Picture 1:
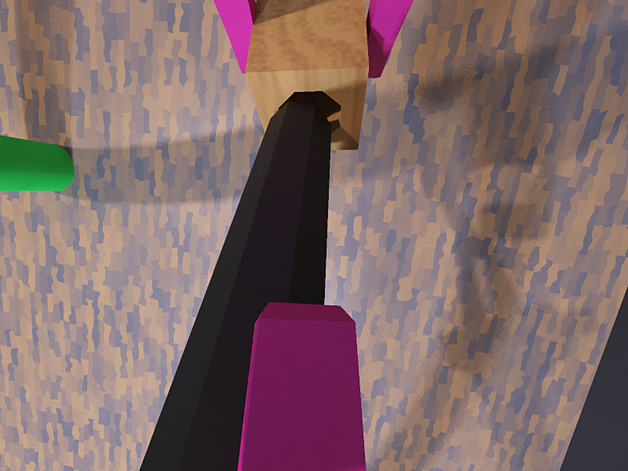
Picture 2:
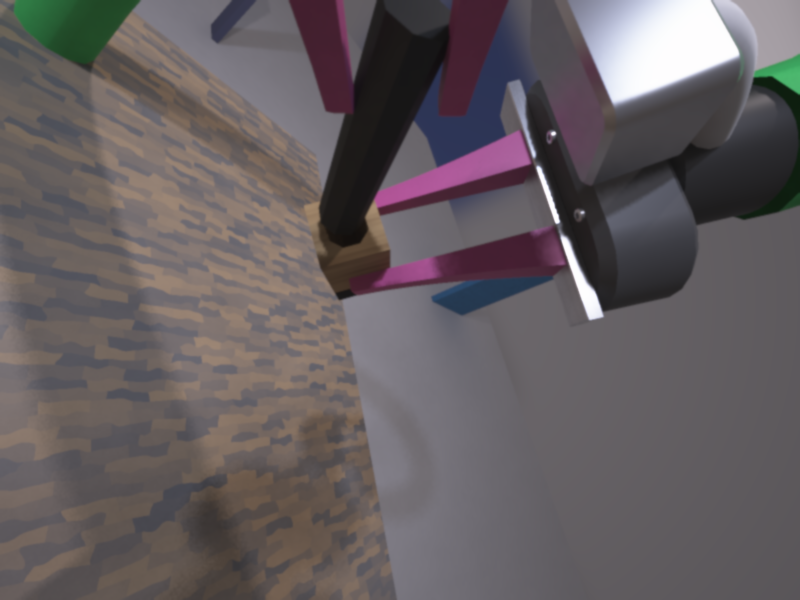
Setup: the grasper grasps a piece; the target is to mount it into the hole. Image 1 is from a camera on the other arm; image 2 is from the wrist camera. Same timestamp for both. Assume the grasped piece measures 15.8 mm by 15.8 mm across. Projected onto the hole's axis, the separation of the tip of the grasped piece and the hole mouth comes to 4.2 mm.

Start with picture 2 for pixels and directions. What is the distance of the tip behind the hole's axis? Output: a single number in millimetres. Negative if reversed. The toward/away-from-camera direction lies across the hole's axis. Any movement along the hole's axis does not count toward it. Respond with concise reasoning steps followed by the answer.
Picture 2: tip at (340, 216), hole at (346, 227)
Picture 1: tip at (300, 133), hole at (310, 117)
Let g be the gap along the axis, d the offset away from picture 2's camera, and s the offset to the right in picture 2
s ≈ -1.1 mm
In picture 2 it looks 4.3 mm out along the axis: 0.46 g + 0.89 d + 0.01 s = 4.3
In picture 1 it looks 4.0 mm out along the axis: 0.72 g + 0.07 d - 0.69 s = 4.0
Solving: g = 4.2 mm, d = 2.7 mm
So: 2.7
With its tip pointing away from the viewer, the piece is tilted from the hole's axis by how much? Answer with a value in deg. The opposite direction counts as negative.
-1
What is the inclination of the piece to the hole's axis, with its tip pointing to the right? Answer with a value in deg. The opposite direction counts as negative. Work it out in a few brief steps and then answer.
Tip at (340, 216)
50 mm back along its center line: (382, 106)
If it were straight, that would be at (310, 115)
The difference has a component of 73.3 px to the right
At about 4.04 px/mm, that's 73.3 / 4.04 = 18.1 mm
Its back end leans asin(18.1 / 50) = 21° that way, so its tip points to the left
So: -21
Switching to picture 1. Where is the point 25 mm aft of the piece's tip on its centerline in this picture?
(289, 192)
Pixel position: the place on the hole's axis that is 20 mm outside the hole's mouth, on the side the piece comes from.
(308, 182)
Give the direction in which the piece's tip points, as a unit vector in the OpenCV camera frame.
[0.06, -0.74, 0.67]
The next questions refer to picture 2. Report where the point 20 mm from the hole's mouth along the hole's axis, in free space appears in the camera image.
(338, 199)
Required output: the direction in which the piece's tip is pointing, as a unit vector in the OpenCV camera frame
[-0.36, 0.35, 0.86]
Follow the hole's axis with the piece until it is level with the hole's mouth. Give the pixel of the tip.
(341, 221)
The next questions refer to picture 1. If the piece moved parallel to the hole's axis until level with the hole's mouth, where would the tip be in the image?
(301, 120)
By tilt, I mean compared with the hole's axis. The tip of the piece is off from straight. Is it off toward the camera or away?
away
